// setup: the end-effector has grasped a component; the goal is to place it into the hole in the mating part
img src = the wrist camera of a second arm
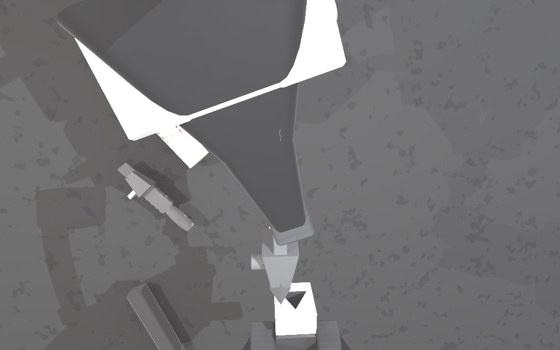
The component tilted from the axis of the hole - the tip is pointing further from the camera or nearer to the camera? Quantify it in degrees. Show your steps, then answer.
If it were straight, the component would be seen about 48° from end-on
It's seen about 39° from end-on
Its back end leans 48 - 39 = 9° nearer to the camera, so its tip points further from the camera
So: further, 9°
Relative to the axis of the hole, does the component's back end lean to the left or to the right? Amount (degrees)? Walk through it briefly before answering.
Tip at (280, 294)
20 mm back along its center line: (280, 253)
If it were straight, that would be at (279, 248)
The difference has a component of 0.4 px to the right
At about 2.93 px/mm, that's 0.4 / 2.93 = 0.1 mm
Its back end leans asin(0.1 / 20) = 0° that way
So: 0°
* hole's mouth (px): (294, 297)
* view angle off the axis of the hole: 47°
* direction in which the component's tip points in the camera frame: [0.01, 0.88, 0.47]
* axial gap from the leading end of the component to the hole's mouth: 1.4 mm
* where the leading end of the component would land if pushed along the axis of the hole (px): (280, 297)
